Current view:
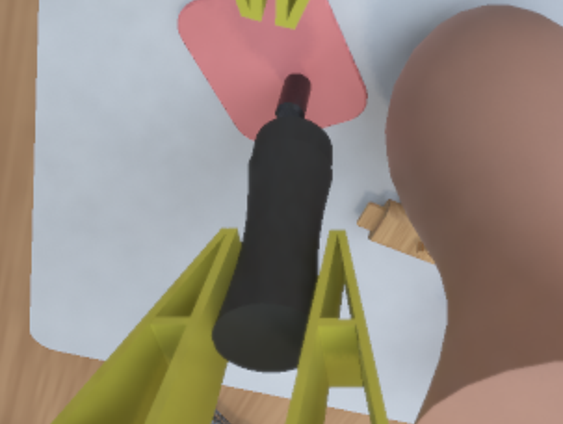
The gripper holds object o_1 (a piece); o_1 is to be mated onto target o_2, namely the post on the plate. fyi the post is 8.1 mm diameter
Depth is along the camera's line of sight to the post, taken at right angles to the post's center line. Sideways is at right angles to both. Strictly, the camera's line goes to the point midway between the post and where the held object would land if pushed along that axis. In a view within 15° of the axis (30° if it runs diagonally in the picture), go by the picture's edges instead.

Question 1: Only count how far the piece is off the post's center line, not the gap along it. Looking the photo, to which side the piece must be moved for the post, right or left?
Left
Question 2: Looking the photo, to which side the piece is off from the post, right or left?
Right
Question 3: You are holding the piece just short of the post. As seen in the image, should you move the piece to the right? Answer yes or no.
No
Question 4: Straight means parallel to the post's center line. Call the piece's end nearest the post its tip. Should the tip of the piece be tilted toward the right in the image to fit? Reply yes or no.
yes
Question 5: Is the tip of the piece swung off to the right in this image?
No.
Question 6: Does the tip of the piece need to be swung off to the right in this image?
Yes.
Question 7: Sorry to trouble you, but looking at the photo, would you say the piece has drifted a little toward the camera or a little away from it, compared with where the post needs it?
toward
